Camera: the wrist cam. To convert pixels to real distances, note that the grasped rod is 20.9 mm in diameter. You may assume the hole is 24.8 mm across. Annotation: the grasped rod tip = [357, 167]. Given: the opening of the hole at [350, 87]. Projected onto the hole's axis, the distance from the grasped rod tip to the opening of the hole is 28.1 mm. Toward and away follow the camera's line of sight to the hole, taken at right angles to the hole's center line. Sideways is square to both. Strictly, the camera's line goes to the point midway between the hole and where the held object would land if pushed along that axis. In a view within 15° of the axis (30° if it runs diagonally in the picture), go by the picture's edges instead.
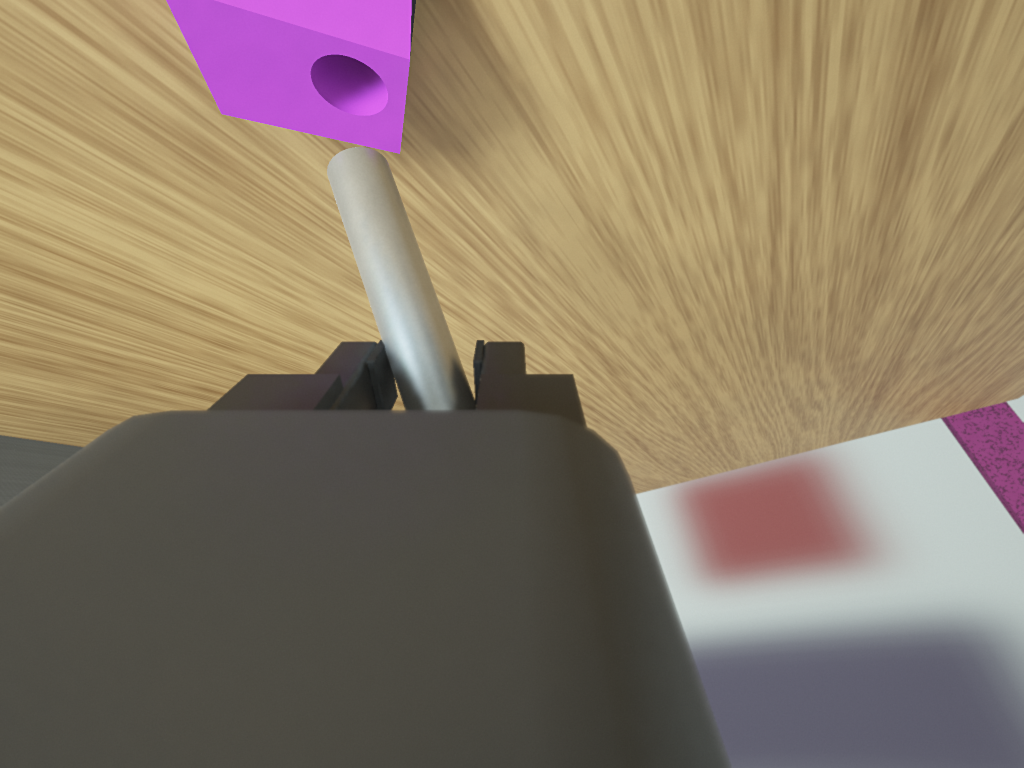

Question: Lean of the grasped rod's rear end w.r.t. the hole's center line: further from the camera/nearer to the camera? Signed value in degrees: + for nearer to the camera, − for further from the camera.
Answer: +13

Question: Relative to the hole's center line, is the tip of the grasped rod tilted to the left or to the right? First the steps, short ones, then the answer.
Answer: Tip at [357, 167]
50 mm back along its center line: [402, 295]
If it were straight, that would be at [352, 309]
The difference has a component of 47.6 px to the right
At about 3.23 px/mm, that's 47.6 / 3.23 = 14.7 mm
Its rear end leans asin(14.7 / 50) = 17° that way, so its tip points to the left
Answer: left

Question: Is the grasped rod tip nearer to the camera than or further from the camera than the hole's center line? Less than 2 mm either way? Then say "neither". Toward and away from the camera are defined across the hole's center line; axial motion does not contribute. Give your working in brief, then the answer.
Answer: Tip at [357, 167], hole at [350, 87]
Gap along the axis ≈ 28.1 mm
Pushed straight in, it lands at [360, 92]
Its miss has a component of 1.8 px further from the camera
Scale that way ≈ 2.22 px/mm
Offset = 1.8 / 2.22 = 0.8 mm
Answer: neither
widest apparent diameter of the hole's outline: 83 px
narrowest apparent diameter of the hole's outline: 52 px
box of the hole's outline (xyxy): [310, 54, 387, 115]
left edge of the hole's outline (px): [310, 75]
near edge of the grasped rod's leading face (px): [357, 147]
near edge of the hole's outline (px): [351, 57]
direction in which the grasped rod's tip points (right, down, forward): [-0.35, -0.92, 0.17]
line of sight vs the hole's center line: 50°
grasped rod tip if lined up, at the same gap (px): [347, 164]
